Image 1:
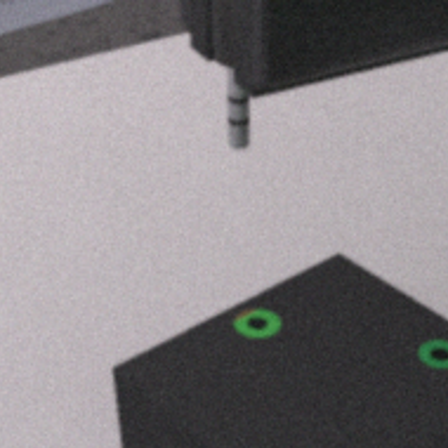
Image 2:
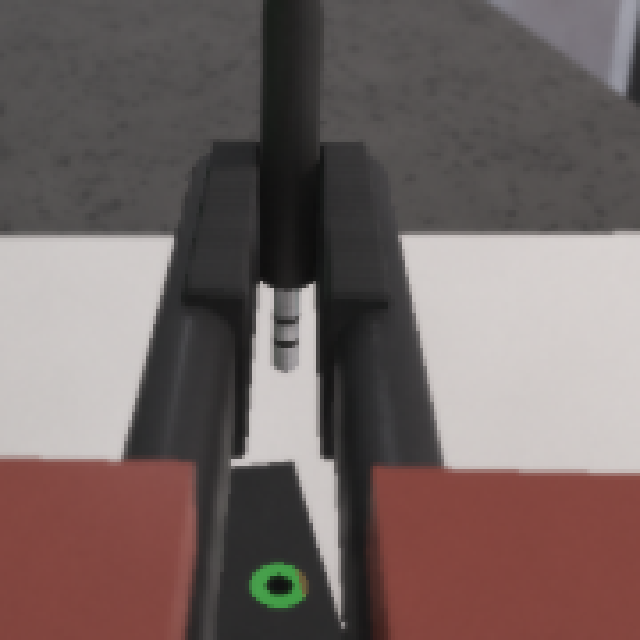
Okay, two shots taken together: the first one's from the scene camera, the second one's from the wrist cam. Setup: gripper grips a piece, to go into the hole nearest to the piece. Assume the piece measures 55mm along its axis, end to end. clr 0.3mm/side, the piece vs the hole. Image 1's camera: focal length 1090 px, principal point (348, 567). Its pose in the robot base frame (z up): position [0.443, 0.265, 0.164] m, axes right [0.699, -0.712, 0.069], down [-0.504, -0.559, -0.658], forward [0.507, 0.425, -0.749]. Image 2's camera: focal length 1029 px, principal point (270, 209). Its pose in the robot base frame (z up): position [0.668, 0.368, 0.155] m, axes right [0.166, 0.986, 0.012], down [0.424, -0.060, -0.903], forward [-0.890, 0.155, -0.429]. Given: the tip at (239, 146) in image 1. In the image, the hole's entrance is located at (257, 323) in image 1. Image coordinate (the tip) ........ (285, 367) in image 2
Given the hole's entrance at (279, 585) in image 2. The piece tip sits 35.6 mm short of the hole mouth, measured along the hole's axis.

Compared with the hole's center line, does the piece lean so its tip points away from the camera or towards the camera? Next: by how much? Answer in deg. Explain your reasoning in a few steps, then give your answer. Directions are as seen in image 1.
Tip at (239, 146)
10 mm back along its center line: (238, 84)
If it were straight, that would be at (238, 84)
The difference has a component of 0.0 px away from the camera
At about 3.0 px/mm, that's 0.0 / 3.0 = 0.0 mm
Its top leans asin(0.0 / 10) = 0° that way
=> 0°
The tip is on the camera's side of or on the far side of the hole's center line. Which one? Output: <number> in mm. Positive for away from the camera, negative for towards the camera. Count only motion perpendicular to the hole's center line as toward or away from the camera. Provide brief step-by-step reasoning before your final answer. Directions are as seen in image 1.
Image 1: tip at (239, 146), hole at (257, 323)
Image 2: tip at (285, 367), hole at (279, 585)
Let g be the gap along the axis, d the offset away from image 1's camera, and s the offset to the right in image 1
s ≈ -3.2 mm
In image 1 it looks 27.7 mm out along the axis: 0.81 g + 0.59 d + 0.01 s = 27.7
In image 2 it looks 27.6 mm out along the axis: 0.7 g - 0.37 d - 0.61 s = 27.6
Solving: g = 35.6 mm, d = -1.9 mm
=> -1.9
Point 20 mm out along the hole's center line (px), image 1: (258, 227)
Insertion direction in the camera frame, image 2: [-0.01, 0.90, 0.43]
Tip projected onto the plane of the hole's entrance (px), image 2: (280, 567)
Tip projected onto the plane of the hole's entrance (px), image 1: (240, 328)
